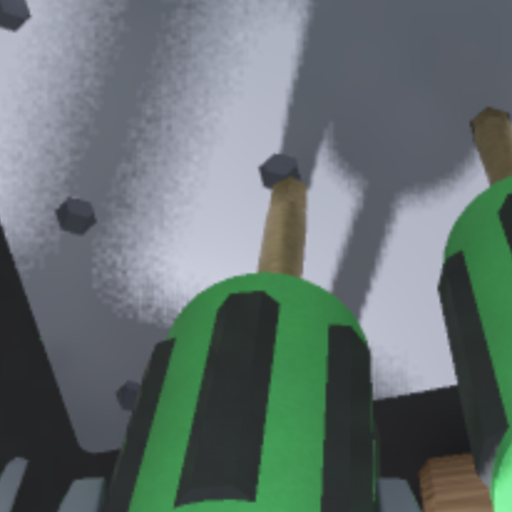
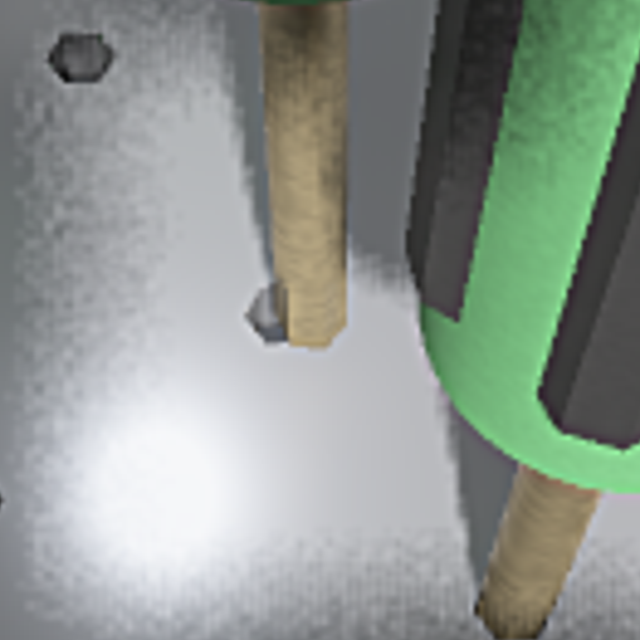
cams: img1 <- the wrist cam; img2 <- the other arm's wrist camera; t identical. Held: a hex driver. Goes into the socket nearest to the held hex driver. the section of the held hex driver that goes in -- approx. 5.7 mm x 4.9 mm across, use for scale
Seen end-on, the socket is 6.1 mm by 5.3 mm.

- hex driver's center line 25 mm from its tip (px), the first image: x=280, y=265
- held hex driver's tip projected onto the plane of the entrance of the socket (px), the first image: x=290, y=190
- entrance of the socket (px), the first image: x=279, y=173
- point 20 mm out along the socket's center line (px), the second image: x=286, y=170
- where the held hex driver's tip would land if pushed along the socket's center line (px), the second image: x=311, y=332
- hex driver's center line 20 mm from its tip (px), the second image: x=308, y=179
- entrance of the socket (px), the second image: x=282, y=312
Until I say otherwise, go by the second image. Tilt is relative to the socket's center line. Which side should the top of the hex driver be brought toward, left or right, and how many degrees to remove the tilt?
Right, 2.3°
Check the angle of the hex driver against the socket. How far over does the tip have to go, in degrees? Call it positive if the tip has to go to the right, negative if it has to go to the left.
-2.3°
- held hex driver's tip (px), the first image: x=290, y=193
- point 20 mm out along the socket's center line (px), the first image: x=276, y=229
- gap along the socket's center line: 1.4 mm
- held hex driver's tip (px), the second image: x=311, y=323
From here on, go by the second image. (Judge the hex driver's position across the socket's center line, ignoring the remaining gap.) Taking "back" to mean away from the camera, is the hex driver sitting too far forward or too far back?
too far forward
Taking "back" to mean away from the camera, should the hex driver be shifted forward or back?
back
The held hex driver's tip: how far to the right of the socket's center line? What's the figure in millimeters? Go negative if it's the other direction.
2.4
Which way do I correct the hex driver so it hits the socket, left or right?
left
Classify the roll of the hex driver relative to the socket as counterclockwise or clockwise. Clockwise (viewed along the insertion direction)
clockwise
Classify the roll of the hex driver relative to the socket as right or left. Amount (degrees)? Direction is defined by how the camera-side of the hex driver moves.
13.5 degrees left
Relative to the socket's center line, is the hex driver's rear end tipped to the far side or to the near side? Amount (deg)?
0.1 degrees to the far side
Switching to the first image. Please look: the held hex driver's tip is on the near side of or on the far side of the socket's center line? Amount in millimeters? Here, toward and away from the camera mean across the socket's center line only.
2.5 mm to the far side
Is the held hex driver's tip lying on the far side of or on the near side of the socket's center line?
far side
